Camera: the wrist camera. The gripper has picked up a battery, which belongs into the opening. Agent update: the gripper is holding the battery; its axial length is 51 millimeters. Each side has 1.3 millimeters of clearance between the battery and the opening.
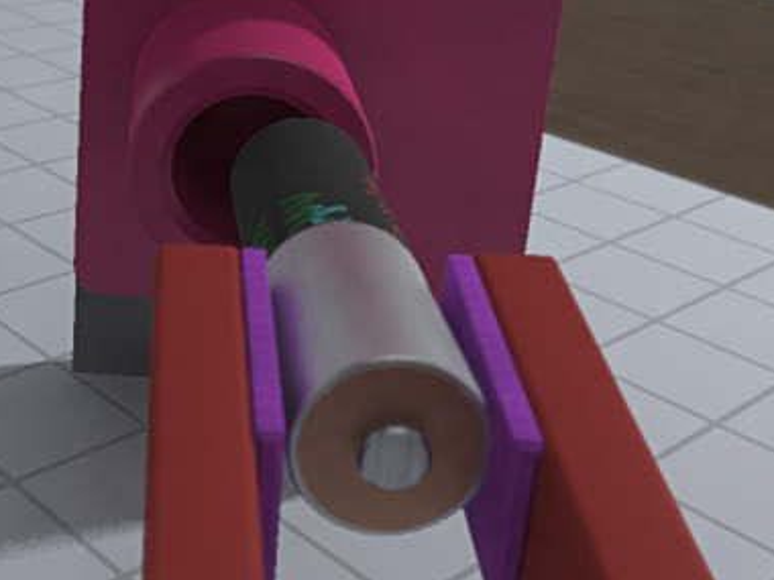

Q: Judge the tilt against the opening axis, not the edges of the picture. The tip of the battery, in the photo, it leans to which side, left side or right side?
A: left
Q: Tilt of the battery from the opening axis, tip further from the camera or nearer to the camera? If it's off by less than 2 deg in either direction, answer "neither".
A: neither
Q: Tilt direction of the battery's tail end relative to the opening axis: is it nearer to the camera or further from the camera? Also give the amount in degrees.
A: further, 1 deg
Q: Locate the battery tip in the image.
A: x=298, y=181
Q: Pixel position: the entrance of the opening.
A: x=251, y=174
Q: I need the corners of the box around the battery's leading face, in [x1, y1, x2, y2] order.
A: [230, 117, 367, 243]
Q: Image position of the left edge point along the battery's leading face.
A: x=231, y=194
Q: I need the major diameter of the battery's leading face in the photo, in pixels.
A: 138 px
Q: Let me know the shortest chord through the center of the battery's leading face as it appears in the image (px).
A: 126 px
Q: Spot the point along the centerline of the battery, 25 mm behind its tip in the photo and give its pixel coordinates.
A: x=335, y=288
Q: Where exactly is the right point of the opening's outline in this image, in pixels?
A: x=330, y=160
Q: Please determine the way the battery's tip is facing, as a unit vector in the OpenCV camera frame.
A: [0.01, -0.31, 0.95]
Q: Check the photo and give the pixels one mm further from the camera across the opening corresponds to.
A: 8.8
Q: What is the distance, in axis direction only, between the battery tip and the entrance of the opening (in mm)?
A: 2 mm
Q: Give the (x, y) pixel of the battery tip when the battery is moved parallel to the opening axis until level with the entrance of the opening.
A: x=297, y=174
